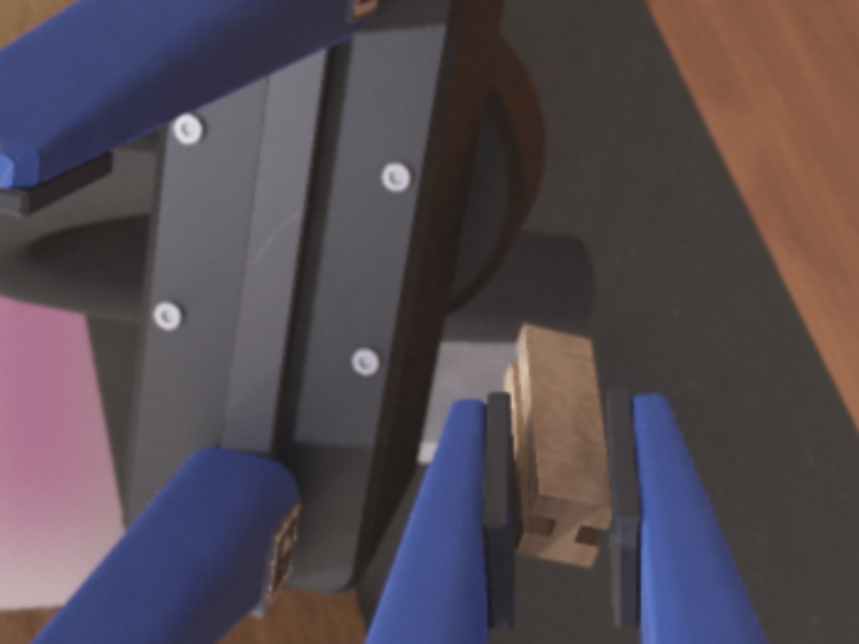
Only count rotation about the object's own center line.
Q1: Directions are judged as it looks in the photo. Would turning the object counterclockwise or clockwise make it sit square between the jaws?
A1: counterclockwise
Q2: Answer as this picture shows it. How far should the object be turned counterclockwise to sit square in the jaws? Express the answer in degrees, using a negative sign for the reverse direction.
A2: 19
